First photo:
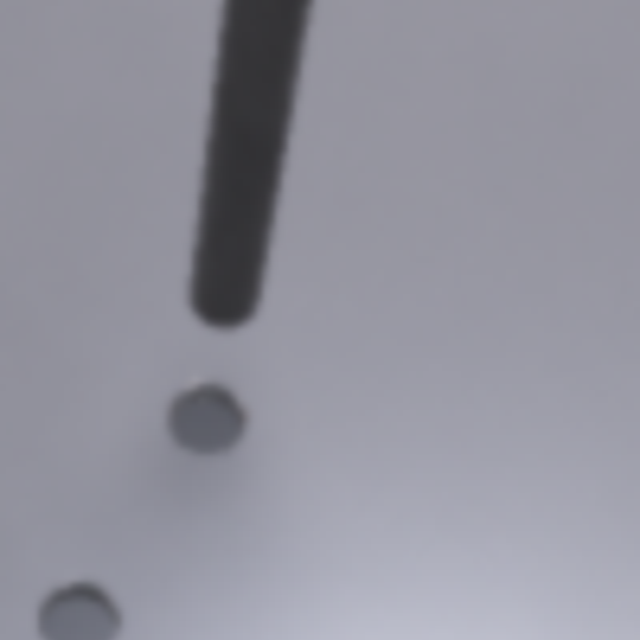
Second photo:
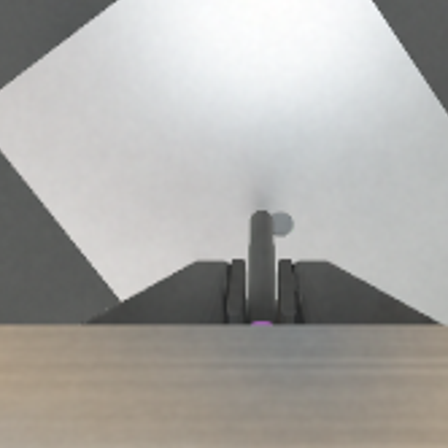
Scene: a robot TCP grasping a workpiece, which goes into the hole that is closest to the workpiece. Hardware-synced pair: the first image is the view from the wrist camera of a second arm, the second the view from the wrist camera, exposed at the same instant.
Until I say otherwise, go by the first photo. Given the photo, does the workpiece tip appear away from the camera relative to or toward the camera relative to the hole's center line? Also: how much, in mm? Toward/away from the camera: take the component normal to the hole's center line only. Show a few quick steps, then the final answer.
The first photo: tip at (223, 301), hole at (207, 417)
The second photo: tip at (261, 220), hole at (280, 224)
Let g be the gap along the axis, d the offset away from the first photo's camera, and s the offset to the right in the first photo
s ≈ 0.0 mm
In the first photo it looks 7.1 mm out along the axis: 0.5 g + 0.87 d = 7.1
In the second photo it looks -1.1 mm out along the axis: 0.25 g - 0.58 d - 0.78 s = -1.1
Solving: g = 6.2 mm, d = 4.6 mm
Final answer: 4.6 mm away
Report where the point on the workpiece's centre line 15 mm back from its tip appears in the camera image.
(245, 151)
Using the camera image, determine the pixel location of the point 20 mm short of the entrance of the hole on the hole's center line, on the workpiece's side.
(233, 235)
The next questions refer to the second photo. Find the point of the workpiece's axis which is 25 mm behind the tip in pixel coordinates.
(261, 255)
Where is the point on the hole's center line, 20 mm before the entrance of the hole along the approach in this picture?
(282, 251)
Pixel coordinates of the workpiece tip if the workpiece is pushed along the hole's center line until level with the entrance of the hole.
(261, 213)
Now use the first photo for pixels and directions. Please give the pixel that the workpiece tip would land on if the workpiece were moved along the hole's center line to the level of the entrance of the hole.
(216, 354)
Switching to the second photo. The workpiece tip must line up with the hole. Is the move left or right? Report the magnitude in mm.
3.9 mm right
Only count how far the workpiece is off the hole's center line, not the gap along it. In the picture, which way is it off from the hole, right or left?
left
